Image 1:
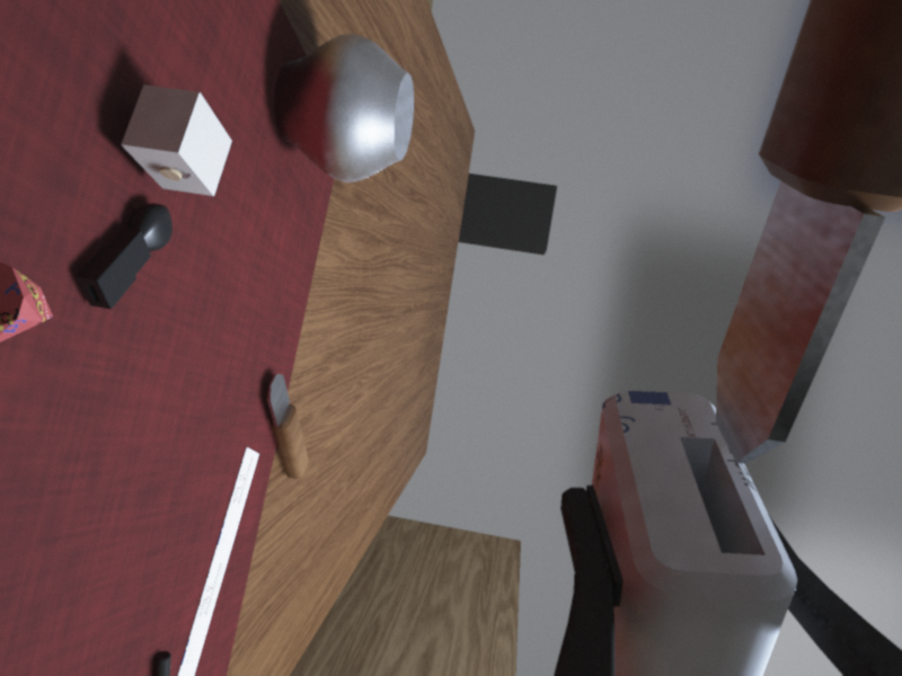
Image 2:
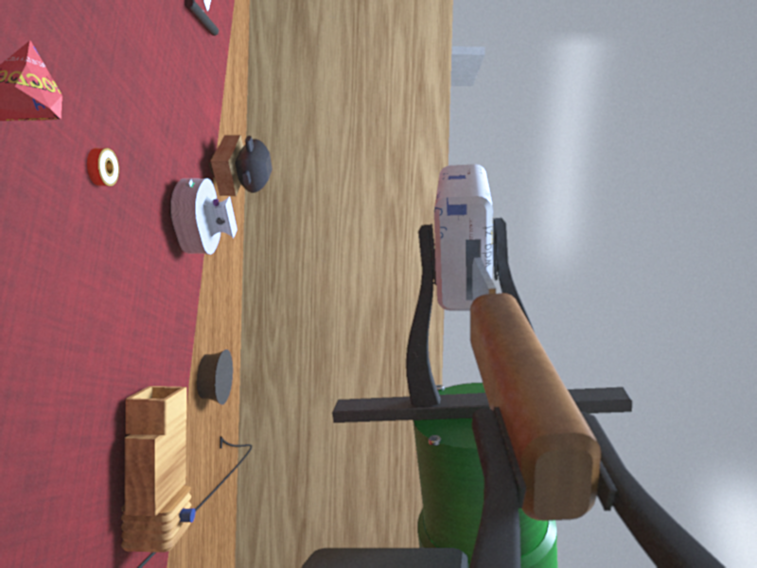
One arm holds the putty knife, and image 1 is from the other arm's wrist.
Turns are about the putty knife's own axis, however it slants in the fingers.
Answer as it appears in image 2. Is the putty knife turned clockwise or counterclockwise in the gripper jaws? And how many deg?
Counterclockwise, 7°
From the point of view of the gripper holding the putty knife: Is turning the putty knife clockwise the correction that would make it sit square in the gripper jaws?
Yes
